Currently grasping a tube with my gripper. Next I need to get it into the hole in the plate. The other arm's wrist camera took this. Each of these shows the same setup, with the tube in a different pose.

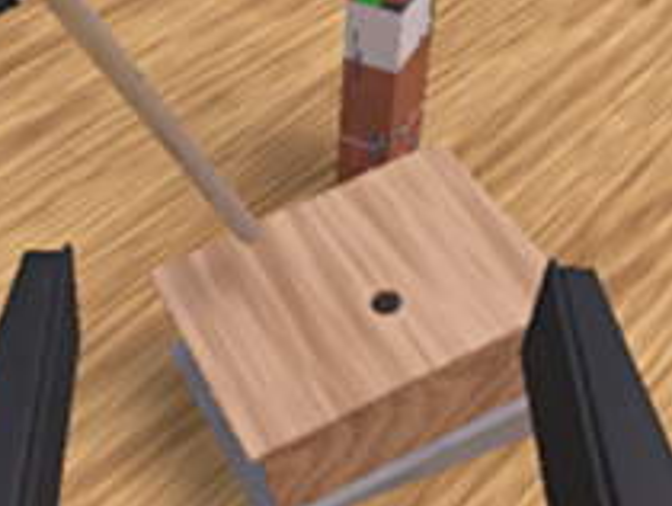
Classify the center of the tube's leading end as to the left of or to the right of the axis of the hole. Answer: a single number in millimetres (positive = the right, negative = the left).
-27.4

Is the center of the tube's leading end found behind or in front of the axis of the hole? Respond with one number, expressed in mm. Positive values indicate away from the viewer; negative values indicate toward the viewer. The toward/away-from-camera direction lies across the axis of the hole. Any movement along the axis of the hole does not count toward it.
17.4

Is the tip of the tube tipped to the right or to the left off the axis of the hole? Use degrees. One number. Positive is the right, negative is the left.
12

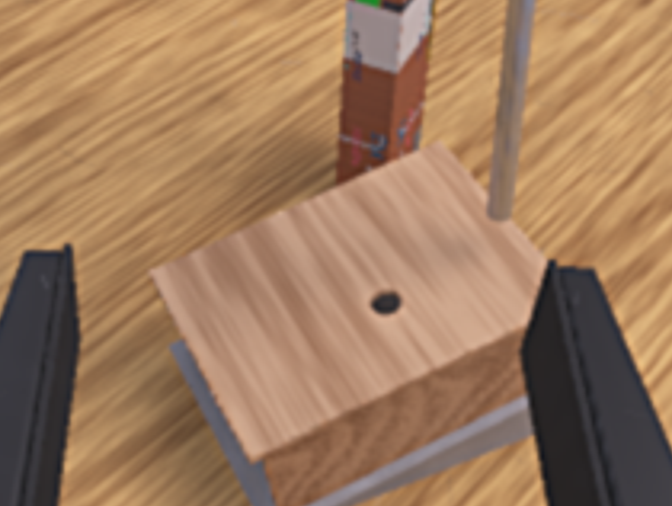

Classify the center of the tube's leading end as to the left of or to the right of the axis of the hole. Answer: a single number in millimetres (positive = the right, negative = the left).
27.1

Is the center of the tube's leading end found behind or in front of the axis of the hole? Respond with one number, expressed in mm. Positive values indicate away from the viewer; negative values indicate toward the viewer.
14.5

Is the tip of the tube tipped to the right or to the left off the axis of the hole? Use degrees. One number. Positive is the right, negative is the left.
-8

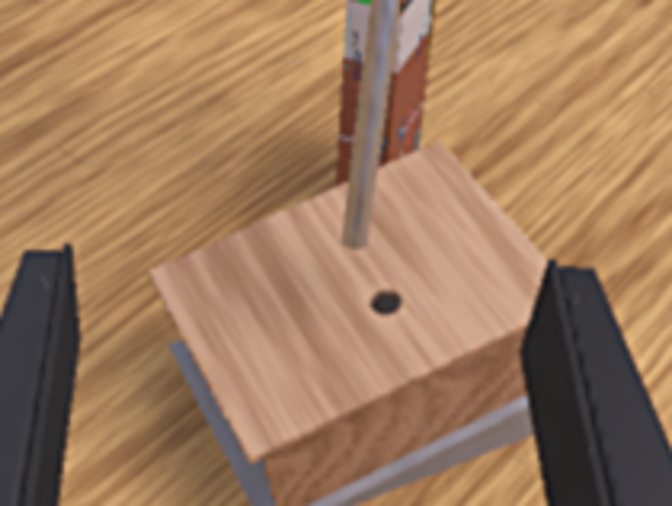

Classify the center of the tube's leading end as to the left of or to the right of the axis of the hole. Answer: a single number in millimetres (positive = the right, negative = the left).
-4.9

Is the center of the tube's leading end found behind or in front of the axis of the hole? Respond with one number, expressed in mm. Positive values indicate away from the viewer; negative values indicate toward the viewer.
3.8

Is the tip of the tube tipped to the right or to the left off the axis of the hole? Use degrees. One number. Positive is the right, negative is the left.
-14

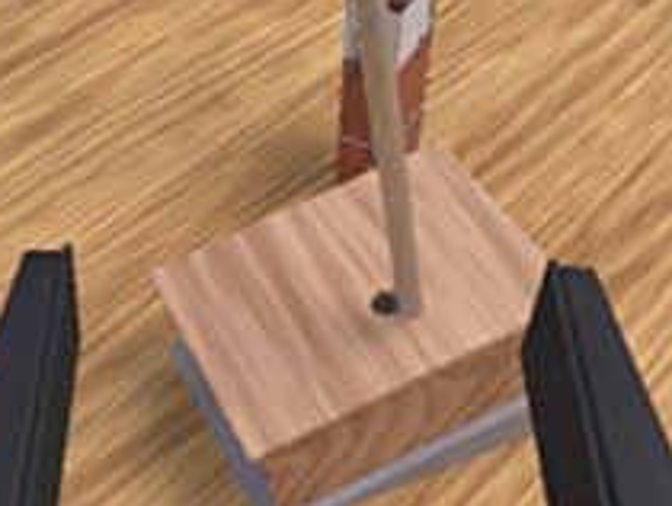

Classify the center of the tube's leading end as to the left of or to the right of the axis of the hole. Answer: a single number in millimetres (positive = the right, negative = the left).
5.3

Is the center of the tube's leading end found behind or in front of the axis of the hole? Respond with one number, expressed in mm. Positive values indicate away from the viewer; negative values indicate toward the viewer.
-5.5

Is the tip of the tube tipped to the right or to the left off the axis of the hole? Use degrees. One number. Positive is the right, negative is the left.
0
